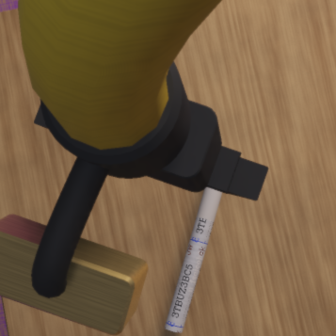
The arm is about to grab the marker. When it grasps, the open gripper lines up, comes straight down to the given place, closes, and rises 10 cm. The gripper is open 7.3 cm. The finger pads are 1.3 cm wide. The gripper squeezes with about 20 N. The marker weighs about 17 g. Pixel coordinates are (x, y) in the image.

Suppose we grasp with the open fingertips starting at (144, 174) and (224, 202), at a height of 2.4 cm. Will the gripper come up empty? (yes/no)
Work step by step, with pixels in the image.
Way in: clear.
Between the pads: nothing. They close 0.7 cm short of it.
Answer: yes
